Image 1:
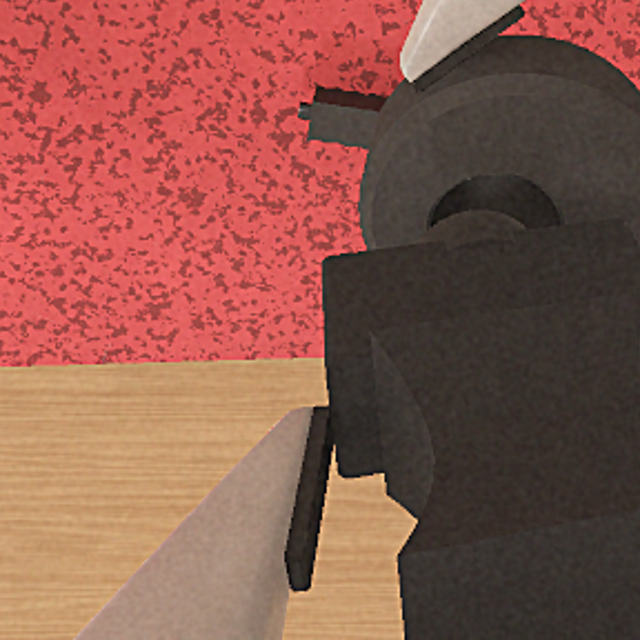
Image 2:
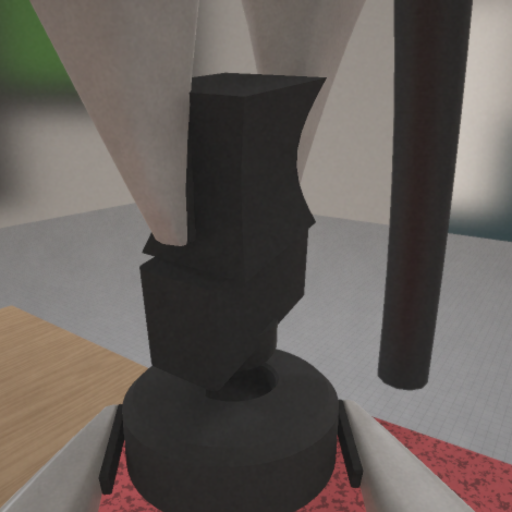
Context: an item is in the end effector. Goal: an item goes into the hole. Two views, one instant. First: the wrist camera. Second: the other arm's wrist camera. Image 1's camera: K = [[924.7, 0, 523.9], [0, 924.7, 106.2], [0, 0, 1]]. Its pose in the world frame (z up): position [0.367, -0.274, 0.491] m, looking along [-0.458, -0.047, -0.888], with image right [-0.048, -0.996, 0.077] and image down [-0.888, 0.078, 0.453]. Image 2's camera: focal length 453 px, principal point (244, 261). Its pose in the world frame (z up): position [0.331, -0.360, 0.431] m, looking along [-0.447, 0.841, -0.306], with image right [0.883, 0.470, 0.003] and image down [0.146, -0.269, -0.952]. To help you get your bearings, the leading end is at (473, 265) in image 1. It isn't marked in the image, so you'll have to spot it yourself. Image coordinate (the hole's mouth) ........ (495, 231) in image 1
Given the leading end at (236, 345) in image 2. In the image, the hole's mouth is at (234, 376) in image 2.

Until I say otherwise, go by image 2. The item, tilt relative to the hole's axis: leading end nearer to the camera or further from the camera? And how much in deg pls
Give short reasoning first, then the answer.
If it were straight, the item would be seen about 65° from end-on
It's seen about 52° from end-on
Its back end leans 65 - 52 = 13° nearer to the camera, so its leading end points further from the camera
Final answer: further, 13°
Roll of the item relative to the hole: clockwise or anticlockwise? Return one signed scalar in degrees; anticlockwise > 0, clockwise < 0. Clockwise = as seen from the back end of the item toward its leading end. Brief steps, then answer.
Across its leading end, its midline runs from (211, 336) to (263, 355)
Matched to the hole, that would run from (206, 346) to (266, 344)
So it's rolled about 32° clockwise
Final answer: -32
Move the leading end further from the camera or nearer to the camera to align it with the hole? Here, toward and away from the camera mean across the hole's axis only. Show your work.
Image 2: leading end at (236, 345), hole at (234, 376)
Image 1: leading end at (473, 265), hole at (495, 231)
Let g be the gap along the axis, d the offset away from image 2's camera, and s the offset to the right in image 2
s ≈ 0.7 mm
In image 2 it looks 7.6 mm out along the axis: 0.87 g + 0.48 d = 7.6
In image 1 it looks -3.5 mm across the axis (right is positive): -0.85 d - 0.53 s = -3.5
Solving: g = 6.7 mm, d = 3.7 mm
Final answer: nearer
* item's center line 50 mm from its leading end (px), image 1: (556, 523)
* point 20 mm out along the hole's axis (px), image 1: (496, 318)
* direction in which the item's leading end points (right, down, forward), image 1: [-0.22, -0.37, 0.90]
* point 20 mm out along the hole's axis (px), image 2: (233, 299)
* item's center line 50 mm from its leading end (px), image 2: (233, 143)
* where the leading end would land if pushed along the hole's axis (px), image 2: (236, 369)
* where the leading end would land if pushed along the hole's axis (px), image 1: (473, 238)
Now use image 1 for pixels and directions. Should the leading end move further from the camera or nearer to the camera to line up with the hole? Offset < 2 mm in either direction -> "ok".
ok
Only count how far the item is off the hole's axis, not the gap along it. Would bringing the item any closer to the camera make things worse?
No
